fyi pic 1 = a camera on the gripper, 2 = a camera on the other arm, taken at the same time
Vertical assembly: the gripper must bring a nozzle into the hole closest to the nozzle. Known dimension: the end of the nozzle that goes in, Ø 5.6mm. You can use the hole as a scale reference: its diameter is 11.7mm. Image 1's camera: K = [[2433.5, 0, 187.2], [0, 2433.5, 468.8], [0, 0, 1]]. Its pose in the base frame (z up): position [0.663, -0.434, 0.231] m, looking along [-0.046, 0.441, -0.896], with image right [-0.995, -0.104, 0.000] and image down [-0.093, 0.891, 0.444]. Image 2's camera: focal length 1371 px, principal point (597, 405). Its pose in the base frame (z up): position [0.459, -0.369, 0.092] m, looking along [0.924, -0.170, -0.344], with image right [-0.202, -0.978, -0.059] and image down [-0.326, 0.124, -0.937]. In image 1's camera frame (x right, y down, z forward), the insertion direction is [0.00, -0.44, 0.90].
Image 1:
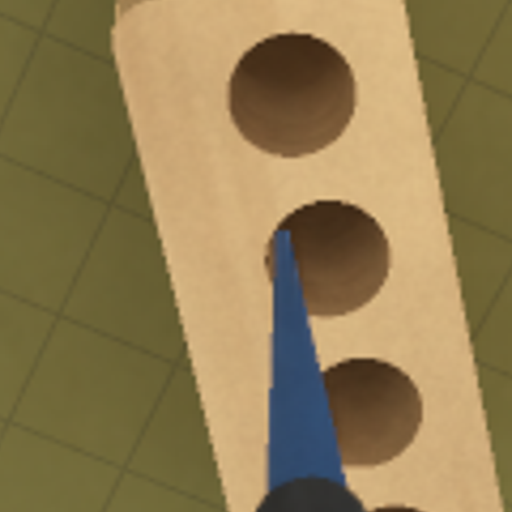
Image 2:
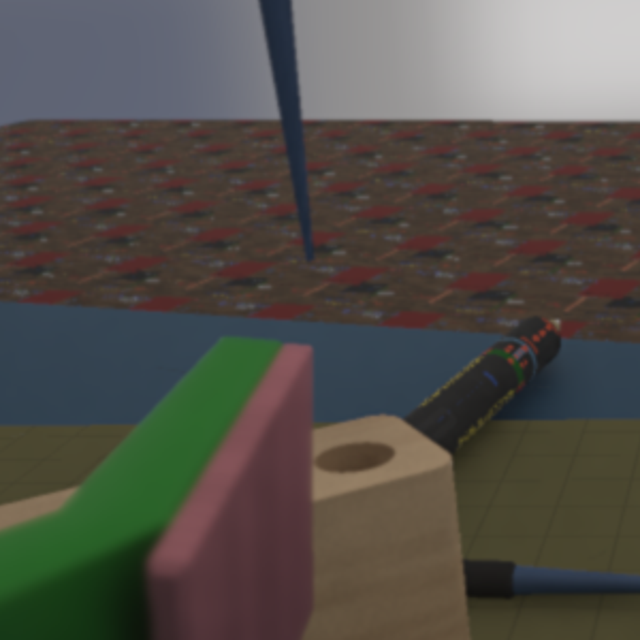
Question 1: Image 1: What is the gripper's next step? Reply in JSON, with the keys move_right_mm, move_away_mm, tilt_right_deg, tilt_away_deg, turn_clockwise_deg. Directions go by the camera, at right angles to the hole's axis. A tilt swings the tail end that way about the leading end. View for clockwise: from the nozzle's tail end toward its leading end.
{"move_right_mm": 2.1, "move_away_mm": -2.1, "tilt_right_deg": 0, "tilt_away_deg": 0, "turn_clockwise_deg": 0}

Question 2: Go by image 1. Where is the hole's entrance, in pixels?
(291, 95)

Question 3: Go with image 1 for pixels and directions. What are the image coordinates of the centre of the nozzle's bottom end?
(282, 236)

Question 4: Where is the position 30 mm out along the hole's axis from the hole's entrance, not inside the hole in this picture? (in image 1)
(306, 211)

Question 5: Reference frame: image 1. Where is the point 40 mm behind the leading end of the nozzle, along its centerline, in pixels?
(303, 455)

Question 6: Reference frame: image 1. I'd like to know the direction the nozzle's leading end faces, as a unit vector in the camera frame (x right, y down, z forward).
[0.00, -0.45, 0.90]

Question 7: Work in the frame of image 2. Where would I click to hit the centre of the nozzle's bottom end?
(310, 259)

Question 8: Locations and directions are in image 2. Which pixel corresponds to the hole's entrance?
(354, 457)

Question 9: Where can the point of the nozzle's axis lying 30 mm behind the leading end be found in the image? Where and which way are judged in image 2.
(279, 35)

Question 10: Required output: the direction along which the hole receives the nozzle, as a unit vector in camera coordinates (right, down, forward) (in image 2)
[0.06, 0.94, 0.34]

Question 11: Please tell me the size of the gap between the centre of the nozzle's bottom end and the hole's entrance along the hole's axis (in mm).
29 mm

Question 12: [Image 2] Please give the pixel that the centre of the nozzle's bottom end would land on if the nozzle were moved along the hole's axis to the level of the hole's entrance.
(336, 455)

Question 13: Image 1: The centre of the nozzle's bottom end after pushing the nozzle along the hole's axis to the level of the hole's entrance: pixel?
(271, 121)

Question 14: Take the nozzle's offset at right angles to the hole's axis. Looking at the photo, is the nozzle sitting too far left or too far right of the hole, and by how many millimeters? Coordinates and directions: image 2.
Too far left, 3 mm
